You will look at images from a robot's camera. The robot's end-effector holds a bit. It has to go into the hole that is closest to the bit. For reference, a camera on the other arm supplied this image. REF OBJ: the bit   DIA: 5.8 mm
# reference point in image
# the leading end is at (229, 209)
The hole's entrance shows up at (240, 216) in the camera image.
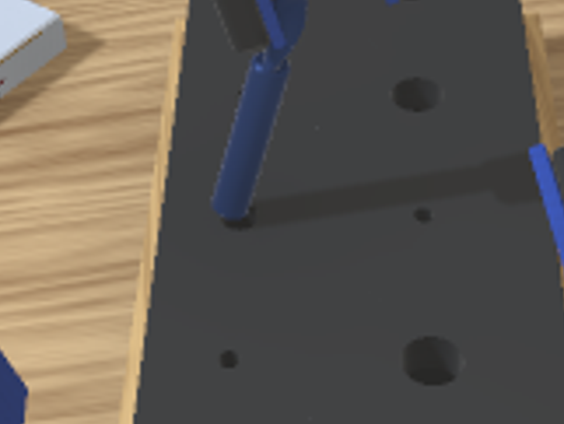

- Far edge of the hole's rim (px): (238, 202)
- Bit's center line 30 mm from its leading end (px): (275, 50)
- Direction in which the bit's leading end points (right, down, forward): [-0.20, 0.81, 0.55]
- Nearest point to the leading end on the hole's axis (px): (239, 206)
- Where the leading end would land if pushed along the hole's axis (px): (230, 218)
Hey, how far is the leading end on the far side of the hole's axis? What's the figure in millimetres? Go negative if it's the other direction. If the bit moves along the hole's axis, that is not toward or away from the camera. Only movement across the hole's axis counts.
-0.3
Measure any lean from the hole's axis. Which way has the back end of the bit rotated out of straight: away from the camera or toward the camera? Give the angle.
Away from the camera, 3°
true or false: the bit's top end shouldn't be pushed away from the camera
true
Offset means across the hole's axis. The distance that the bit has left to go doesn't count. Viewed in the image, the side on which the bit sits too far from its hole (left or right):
Left
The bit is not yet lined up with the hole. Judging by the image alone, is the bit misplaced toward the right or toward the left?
Toward the left
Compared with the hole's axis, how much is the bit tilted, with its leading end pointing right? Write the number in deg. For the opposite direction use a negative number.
-17
